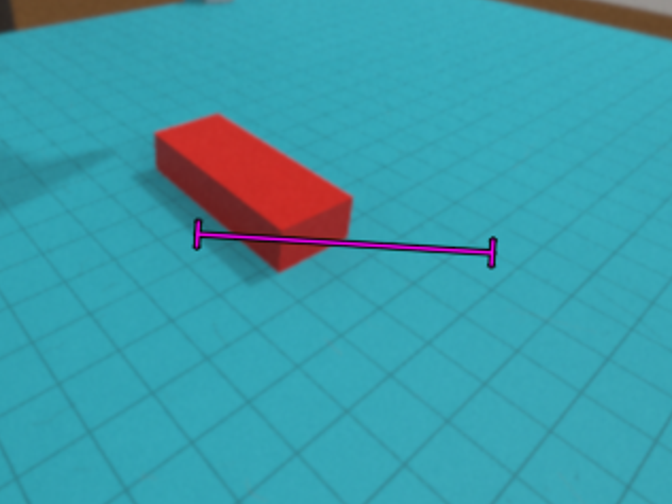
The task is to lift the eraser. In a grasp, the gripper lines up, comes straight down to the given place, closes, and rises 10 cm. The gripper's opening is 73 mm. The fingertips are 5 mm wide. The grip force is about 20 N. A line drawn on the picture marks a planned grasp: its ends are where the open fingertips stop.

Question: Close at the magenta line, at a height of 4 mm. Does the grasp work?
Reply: No
